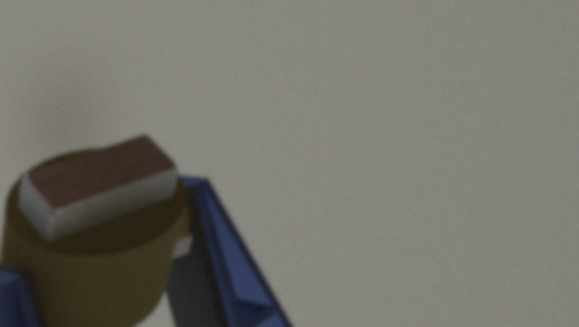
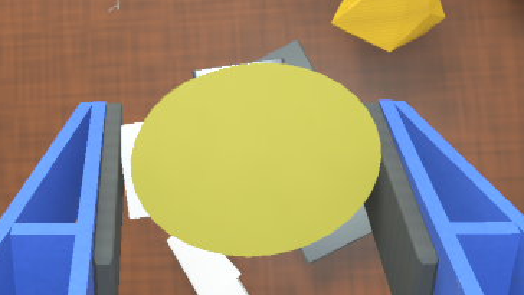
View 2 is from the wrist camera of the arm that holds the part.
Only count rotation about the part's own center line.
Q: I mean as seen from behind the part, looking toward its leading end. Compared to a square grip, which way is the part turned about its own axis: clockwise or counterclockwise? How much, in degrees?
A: counterclockwise, 8°
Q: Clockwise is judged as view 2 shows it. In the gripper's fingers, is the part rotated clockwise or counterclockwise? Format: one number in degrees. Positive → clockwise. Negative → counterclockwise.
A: -8
